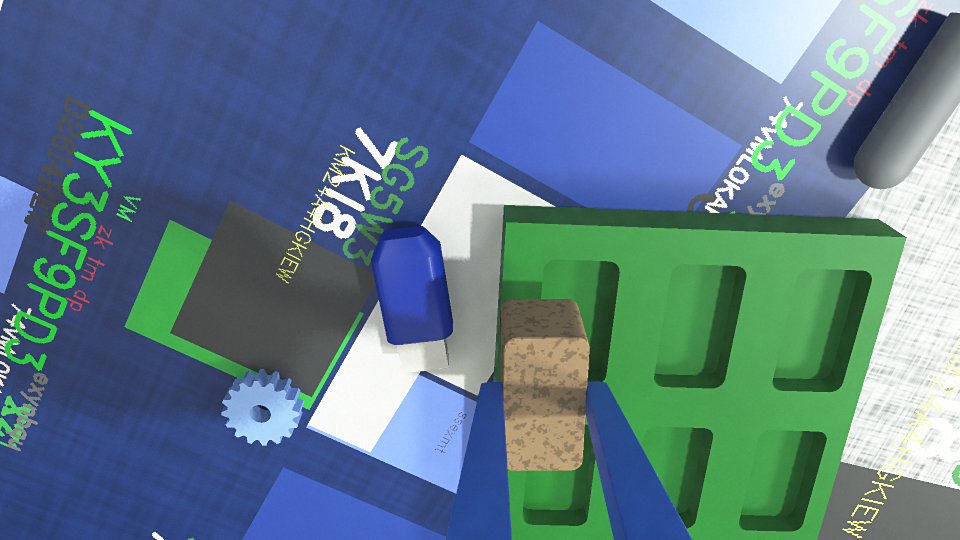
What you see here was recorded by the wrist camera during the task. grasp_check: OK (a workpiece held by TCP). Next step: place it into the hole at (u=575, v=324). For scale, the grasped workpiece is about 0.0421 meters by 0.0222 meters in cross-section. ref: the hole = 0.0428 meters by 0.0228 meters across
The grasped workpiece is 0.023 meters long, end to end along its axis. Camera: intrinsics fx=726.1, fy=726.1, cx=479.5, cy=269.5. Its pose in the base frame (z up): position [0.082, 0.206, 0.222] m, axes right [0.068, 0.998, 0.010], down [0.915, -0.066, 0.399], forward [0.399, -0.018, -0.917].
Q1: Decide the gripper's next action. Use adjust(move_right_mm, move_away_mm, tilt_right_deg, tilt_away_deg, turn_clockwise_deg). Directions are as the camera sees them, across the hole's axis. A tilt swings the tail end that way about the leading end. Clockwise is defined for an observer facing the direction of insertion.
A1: adjust(13.6, -3.8, 0, 0, 3)

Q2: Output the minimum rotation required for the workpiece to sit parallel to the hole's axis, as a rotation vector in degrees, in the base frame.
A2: [0, 0, 0]

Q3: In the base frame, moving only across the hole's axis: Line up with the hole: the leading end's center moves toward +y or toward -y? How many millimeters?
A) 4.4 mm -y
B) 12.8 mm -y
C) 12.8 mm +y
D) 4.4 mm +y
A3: C

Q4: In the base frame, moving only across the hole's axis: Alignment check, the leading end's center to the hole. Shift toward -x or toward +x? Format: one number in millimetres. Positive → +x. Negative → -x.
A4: -5.9

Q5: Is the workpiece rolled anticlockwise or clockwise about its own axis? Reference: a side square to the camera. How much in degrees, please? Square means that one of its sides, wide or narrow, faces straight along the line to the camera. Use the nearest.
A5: clockwise, 8.7 degrees

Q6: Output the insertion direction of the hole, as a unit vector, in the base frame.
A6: [0.00, 0.00, -1.00]

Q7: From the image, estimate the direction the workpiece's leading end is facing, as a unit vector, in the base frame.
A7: [0.00, 0.01, -1.00]

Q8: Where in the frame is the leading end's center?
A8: [538, 362]

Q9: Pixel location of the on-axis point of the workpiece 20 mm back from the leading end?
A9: [543, 400]

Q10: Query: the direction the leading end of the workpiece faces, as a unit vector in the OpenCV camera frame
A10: [0.00, -0.40, 0.92]

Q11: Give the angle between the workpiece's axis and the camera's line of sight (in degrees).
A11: 30.9 degrees

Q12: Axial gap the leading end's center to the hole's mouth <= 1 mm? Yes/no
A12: no

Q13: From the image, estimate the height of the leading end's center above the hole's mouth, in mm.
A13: 11.2 mm

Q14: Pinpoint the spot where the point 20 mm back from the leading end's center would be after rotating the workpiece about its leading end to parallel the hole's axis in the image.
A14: [544, 400]

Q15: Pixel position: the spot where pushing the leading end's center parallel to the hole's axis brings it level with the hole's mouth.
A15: [535, 344]
